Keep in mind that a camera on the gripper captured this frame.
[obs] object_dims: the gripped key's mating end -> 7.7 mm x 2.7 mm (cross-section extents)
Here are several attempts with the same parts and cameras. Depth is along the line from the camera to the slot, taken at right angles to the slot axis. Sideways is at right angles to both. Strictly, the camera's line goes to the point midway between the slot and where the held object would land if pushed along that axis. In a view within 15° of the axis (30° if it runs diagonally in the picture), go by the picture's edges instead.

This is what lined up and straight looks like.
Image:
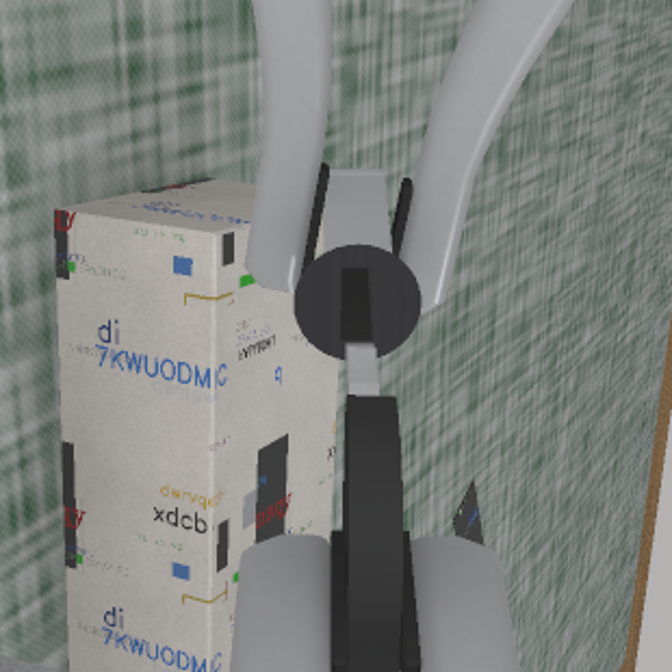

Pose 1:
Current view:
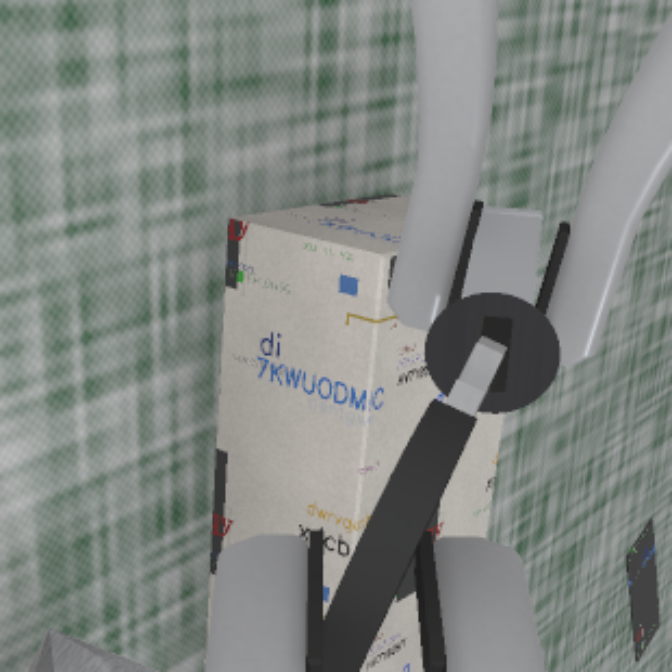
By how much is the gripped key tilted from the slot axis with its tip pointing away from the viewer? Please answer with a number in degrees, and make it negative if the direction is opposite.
-3

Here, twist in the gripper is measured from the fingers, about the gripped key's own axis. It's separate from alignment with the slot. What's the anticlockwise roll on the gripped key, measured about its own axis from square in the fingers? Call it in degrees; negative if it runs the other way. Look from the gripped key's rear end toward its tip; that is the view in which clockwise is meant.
-16

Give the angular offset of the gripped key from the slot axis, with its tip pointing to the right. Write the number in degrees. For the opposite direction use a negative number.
9

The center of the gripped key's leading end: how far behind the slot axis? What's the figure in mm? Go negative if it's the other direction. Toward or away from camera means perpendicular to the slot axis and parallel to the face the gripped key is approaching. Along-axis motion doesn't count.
-2

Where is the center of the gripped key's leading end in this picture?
[490, 350]

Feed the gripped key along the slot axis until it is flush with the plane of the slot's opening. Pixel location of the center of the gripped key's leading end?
[493, 333]

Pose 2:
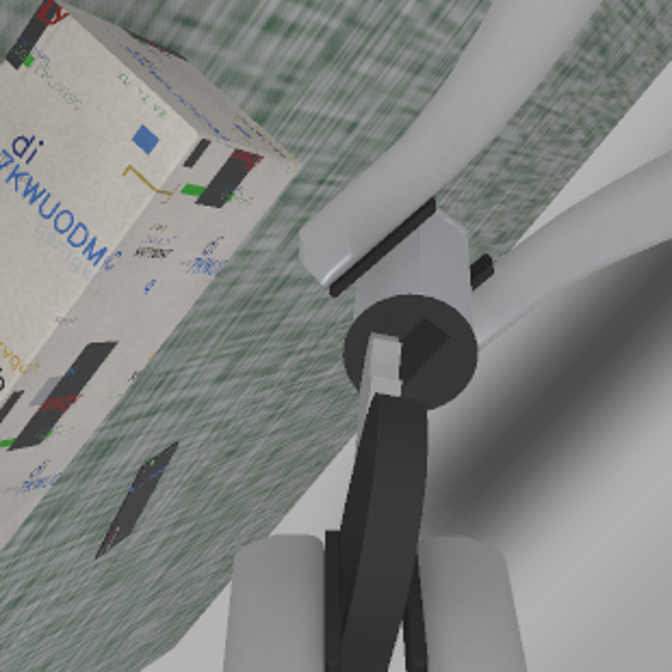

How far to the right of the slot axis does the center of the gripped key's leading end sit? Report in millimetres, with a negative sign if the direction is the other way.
-3

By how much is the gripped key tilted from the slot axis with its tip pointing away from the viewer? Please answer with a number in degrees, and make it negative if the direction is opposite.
0

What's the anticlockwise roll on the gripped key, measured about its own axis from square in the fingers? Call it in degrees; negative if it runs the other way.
-10

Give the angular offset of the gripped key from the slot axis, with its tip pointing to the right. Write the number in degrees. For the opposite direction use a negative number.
0

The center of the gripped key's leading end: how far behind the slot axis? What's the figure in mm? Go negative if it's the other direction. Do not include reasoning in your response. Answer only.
-2

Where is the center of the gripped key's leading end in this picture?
[382, 344]

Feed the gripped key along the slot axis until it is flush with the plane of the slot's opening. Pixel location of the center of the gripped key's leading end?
[382, 334]

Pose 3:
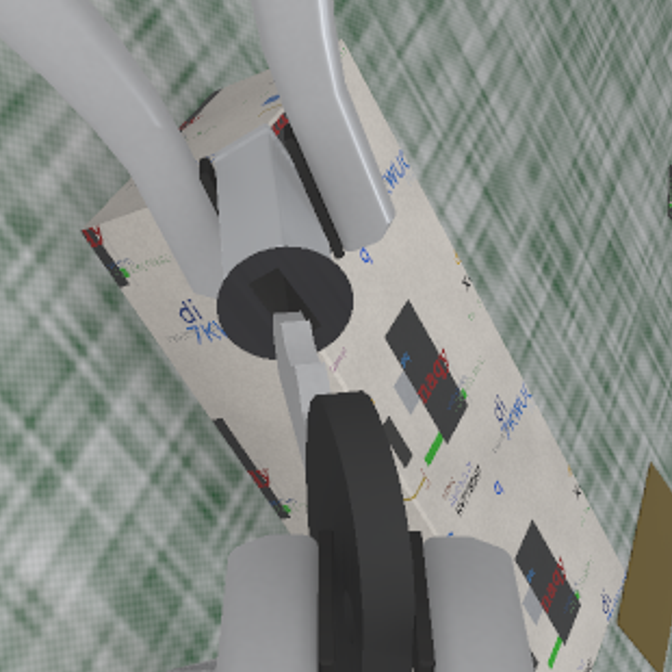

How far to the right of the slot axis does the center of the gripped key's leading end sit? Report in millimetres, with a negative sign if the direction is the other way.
0

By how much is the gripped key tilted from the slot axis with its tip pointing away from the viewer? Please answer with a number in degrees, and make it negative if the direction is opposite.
3

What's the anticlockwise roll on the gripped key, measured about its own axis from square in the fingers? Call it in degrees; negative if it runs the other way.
0

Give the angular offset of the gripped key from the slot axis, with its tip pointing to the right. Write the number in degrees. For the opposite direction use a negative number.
-5

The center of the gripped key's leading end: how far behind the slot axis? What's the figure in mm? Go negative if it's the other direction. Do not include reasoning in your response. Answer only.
0

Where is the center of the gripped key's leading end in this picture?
[287, 322]

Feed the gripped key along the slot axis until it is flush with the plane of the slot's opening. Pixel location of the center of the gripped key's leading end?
[284, 302]

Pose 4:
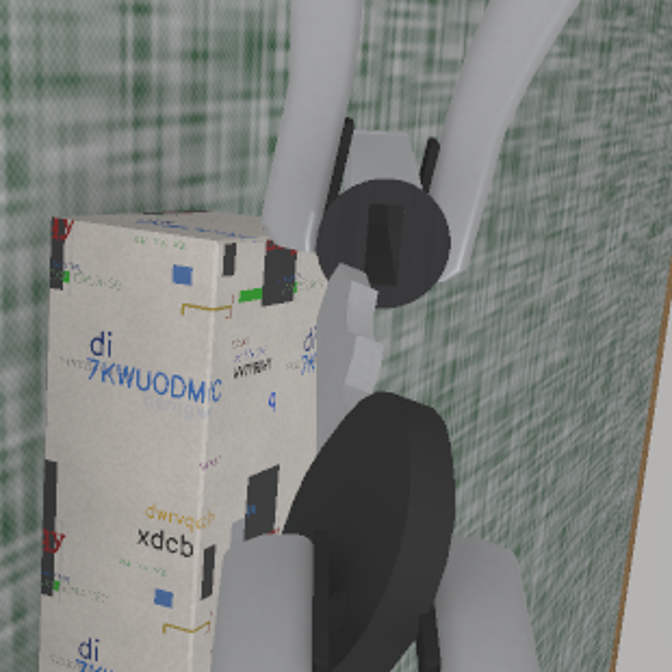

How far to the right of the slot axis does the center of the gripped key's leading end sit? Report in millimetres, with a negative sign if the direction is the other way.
-4

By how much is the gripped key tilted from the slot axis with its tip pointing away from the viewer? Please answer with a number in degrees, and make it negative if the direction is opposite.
-20

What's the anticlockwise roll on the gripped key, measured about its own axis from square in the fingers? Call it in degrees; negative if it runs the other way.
-27

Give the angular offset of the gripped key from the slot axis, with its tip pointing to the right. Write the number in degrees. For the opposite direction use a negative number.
2

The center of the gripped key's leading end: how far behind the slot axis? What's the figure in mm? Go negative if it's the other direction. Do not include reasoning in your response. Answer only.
-1

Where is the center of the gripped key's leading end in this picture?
[347, 276]

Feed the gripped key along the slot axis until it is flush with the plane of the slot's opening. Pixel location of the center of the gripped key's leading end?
[345, 244]

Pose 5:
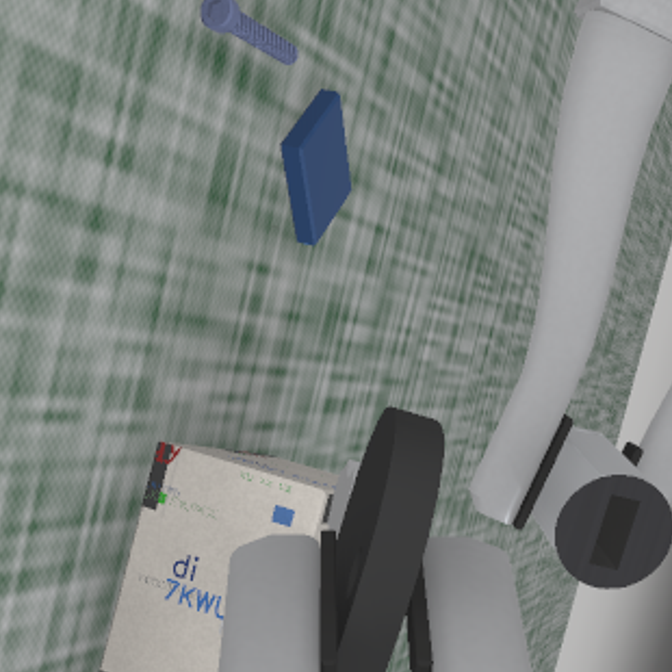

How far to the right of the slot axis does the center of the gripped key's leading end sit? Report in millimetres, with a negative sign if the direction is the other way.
-22

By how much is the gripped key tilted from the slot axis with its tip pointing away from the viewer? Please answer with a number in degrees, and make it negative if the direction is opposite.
7

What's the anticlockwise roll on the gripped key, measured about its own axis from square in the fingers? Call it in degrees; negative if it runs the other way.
-16

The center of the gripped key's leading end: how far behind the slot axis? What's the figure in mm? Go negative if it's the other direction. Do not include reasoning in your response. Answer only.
-23

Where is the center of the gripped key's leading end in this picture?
[349, 485]

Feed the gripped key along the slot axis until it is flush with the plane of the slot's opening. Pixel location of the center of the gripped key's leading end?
[344, 462]

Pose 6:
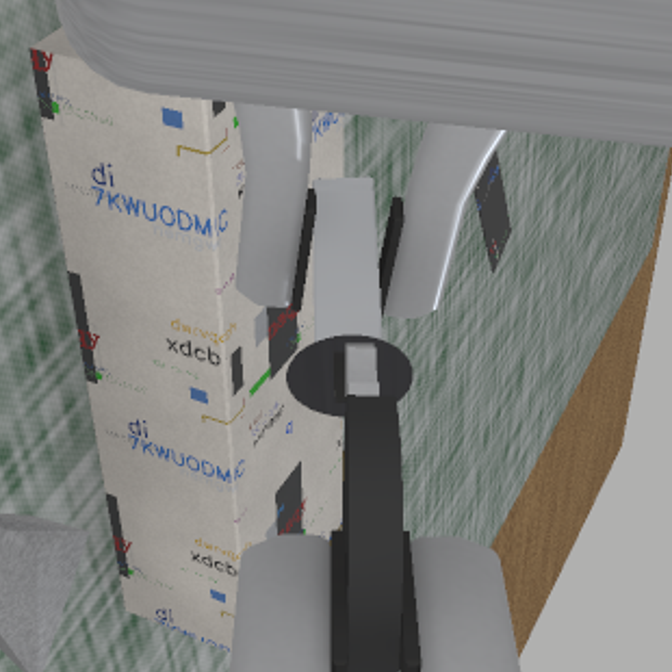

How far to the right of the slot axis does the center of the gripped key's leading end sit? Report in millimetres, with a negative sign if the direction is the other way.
1

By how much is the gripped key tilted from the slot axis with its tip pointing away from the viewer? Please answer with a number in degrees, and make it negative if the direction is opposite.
21

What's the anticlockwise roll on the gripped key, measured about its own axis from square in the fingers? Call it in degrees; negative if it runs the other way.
0

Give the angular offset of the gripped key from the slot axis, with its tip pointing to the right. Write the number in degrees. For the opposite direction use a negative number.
0

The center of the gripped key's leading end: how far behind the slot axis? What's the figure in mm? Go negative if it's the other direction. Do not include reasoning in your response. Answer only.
-9

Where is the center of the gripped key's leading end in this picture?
[359, 353]

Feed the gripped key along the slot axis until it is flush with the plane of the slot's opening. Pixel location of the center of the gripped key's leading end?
[358, 318]
